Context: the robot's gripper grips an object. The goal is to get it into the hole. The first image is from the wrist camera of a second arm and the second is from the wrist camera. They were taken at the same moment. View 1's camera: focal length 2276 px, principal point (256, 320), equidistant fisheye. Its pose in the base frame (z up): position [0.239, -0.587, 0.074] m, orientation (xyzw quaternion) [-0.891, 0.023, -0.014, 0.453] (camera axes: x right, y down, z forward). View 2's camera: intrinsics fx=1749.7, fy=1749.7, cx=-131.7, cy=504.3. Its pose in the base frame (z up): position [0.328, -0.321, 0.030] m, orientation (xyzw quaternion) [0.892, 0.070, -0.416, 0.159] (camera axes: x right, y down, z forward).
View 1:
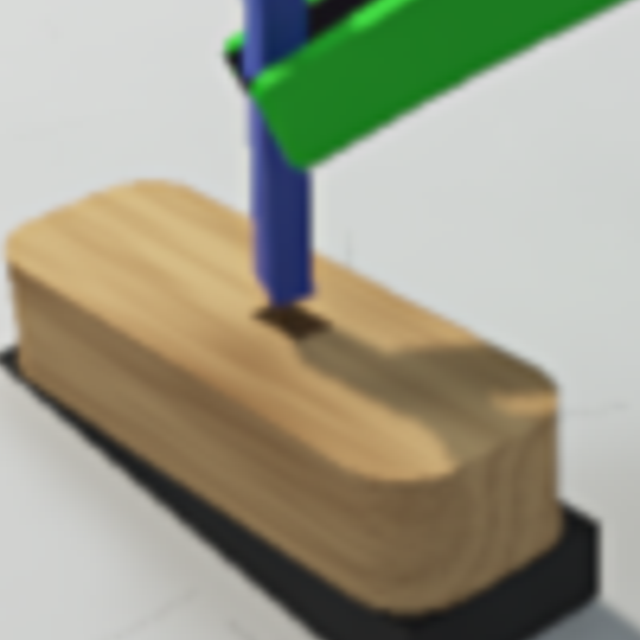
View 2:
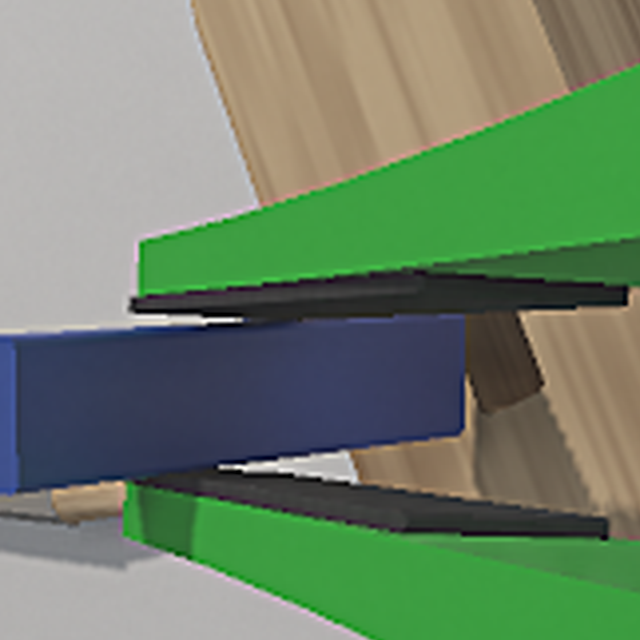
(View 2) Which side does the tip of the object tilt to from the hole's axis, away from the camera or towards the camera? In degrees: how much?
3° away
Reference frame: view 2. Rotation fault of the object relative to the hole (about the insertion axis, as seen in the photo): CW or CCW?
CW
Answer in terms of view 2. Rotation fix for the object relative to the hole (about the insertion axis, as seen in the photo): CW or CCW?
CCW
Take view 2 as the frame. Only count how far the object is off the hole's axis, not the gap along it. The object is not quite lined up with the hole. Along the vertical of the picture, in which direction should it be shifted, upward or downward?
Upward
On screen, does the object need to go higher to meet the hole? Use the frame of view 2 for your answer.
Yes
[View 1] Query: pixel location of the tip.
(284, 283)
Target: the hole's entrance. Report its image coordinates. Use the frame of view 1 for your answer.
(291, 319)
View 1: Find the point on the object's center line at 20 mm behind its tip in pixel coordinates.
(278, 136)
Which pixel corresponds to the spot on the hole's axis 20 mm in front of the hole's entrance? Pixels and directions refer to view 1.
(279, 176)
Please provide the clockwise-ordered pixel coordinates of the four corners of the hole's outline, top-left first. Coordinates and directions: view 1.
(247, 314), (285, 296), (336, 324), (297, 342)
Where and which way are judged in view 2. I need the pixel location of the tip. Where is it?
(431, 373)
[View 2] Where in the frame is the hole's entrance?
(491, 345)
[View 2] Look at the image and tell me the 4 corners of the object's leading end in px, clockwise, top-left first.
(400, 311), (466, 311), (464, 437), (399, 433)
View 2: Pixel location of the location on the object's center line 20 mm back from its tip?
(265, 389)
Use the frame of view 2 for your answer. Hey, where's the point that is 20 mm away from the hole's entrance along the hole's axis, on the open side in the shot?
(325, 358)
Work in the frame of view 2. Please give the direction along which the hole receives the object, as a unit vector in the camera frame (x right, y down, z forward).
[0.81, -0.10, 0.58]
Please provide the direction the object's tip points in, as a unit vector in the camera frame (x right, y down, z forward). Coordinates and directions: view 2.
[0.78, -0.10, 0.61]
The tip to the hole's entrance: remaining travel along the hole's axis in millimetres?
6 mm
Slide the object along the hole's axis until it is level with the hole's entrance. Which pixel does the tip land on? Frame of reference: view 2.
(480, 369)
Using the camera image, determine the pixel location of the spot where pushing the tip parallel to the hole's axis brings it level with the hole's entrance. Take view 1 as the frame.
(287, 327)
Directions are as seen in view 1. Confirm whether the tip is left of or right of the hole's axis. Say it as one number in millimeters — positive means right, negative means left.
-1
